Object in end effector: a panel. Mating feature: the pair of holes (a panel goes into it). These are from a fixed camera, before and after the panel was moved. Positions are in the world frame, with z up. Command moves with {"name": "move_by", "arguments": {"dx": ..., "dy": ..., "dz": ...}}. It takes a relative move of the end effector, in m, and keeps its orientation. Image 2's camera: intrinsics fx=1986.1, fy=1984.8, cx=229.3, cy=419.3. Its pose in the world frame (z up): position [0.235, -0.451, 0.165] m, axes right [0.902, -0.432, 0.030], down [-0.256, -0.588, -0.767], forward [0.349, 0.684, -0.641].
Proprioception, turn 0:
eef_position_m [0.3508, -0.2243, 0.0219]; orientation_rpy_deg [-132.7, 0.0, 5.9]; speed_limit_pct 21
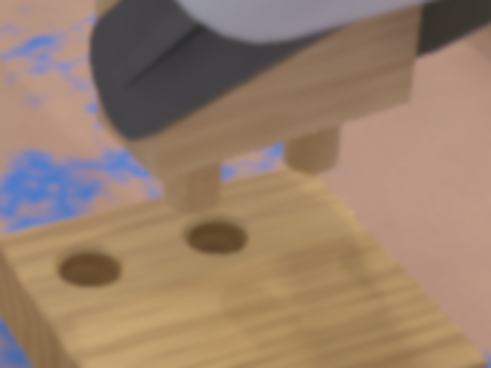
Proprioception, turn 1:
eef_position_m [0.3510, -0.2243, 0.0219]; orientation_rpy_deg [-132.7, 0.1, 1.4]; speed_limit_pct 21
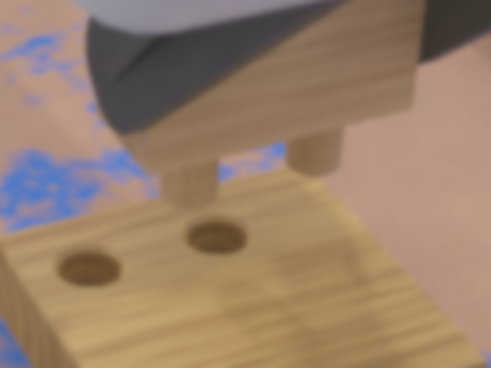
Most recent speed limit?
21%

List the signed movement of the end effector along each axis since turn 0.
[0.0002, 0.0000, 0.0000]
